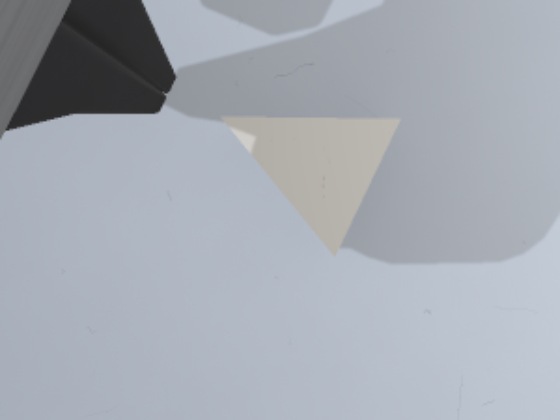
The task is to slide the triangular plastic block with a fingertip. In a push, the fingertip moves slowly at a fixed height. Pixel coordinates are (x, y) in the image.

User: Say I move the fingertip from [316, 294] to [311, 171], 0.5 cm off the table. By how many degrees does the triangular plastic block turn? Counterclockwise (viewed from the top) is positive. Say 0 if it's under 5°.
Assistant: 25
